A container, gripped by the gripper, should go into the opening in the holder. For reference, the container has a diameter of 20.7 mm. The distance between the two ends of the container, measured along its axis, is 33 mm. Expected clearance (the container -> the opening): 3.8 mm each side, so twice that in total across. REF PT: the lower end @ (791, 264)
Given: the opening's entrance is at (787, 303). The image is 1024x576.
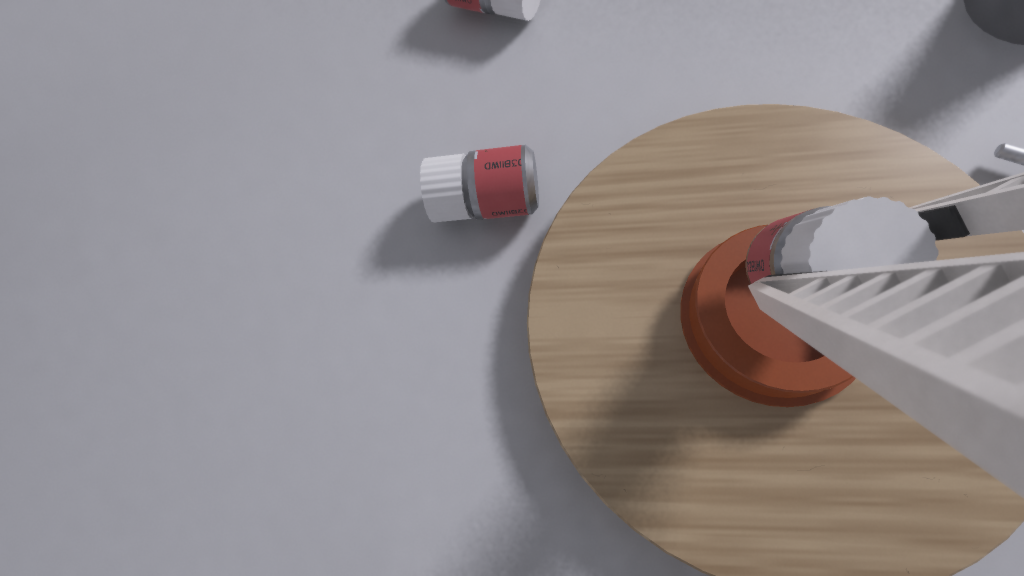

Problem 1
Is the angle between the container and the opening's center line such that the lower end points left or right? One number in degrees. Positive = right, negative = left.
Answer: -1

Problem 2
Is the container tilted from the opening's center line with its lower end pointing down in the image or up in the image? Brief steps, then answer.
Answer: Lower end at (791, 264)
30 mm back along its center line: (862, 257)
If it were straight, that would be at (851, 200)
The difference has a component of 54.6 px down in the image
At about 5.52 px/mm, that's 54.6 / 5.52 = 9.9 mm
Its tail end leans asin(9.9 / 30) = 19° that way, so its lower end points up in the image
So: up

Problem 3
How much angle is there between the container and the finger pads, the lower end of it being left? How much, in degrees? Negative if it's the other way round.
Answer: -7

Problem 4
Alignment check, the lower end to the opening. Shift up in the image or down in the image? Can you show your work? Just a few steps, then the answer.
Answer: Lower end at (791, 264), opening at (787, 303)
Gap along the axis ≈ 9.7 mm
Pushed straight in, it lands at (777, 278)
Its miss has a component of 25.0 px up in the image
Scale that way ≈ 4.03 px/mm
Offset = 25.0 / 4.03 = 6.2 mm
So: down

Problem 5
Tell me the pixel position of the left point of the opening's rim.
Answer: (725, 305)

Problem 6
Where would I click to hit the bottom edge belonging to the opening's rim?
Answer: (798, 362)

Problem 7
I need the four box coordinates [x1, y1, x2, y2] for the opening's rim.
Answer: [724, 248, 853, 362]

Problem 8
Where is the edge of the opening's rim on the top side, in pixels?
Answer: (778, 248)

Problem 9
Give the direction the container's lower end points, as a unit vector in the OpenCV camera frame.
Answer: [0.12, -0.01, 0.99]
